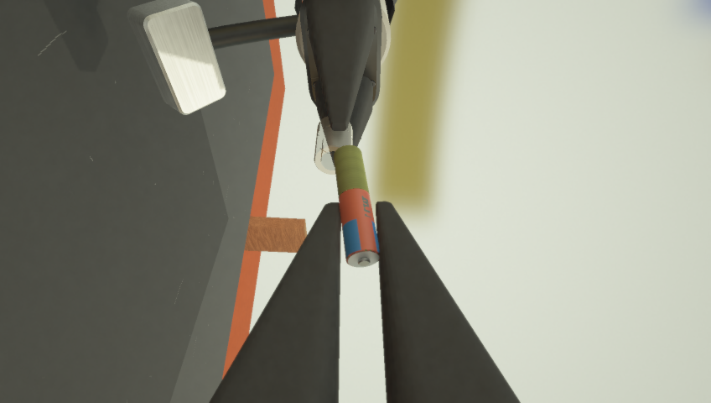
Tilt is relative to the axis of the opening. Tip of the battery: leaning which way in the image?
Left
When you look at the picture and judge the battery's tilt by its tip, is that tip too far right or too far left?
The tip is too far left.
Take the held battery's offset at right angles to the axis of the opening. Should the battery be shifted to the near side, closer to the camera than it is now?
No
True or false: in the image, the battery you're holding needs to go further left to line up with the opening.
True
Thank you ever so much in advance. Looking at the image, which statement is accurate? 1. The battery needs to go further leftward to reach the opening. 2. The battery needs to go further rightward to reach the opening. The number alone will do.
1
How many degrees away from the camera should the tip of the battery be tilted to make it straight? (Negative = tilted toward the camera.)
6°
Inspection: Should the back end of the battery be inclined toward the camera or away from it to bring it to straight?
The back end should be inclined 6° toward the camera.
